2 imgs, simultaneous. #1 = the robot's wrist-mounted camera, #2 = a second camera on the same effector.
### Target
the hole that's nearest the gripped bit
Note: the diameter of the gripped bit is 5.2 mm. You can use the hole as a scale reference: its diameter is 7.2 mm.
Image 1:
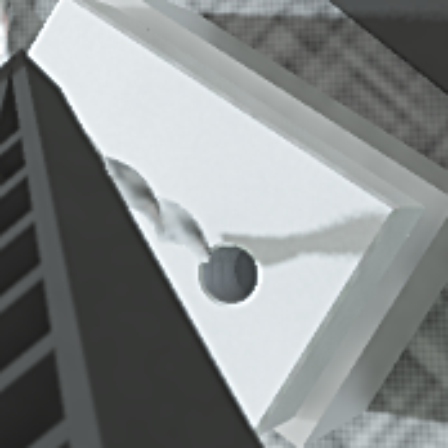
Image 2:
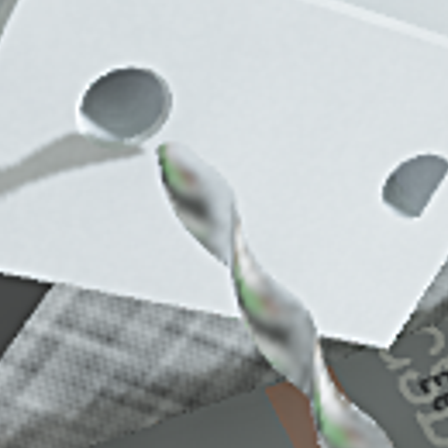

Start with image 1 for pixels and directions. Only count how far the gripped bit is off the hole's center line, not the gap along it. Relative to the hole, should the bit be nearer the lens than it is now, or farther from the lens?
Nearer
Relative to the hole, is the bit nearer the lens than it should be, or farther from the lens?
Farther
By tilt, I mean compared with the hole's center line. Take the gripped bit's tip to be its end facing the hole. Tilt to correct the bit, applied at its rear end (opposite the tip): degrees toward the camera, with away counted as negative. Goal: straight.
7.0°
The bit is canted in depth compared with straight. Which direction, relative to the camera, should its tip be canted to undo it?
Away from the camera
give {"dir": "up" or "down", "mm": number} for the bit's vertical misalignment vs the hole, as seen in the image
{"dir": "up", "mm": 3.8}
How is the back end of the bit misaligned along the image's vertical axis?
Tilted up
